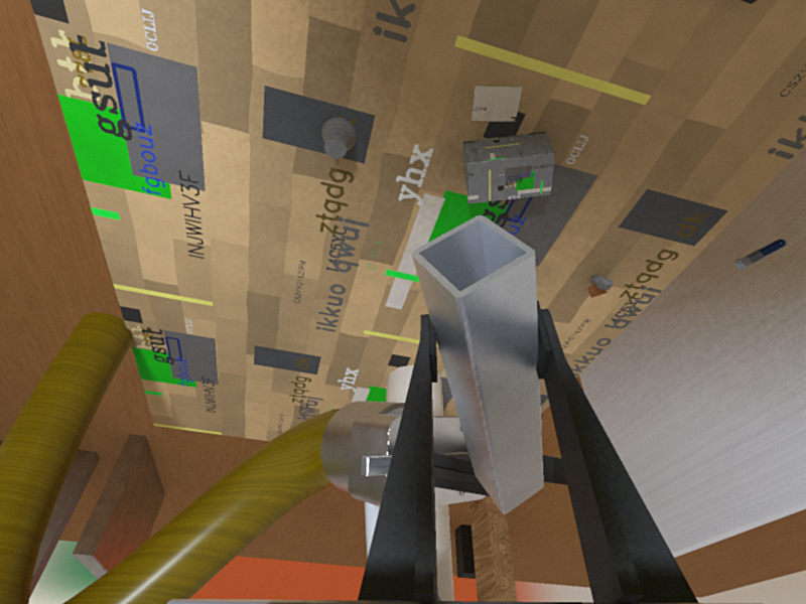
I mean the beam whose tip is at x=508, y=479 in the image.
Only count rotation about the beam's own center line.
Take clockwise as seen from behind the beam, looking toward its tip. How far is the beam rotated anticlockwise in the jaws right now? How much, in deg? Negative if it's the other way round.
30
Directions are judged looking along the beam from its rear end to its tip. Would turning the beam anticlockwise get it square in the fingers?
no
